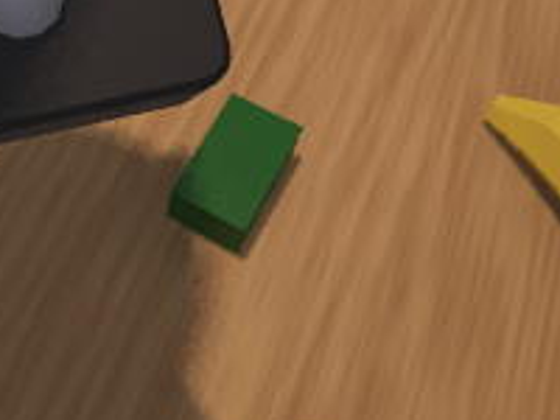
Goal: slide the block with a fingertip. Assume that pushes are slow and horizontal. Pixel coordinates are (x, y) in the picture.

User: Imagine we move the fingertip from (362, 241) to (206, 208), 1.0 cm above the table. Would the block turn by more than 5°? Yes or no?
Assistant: Yes
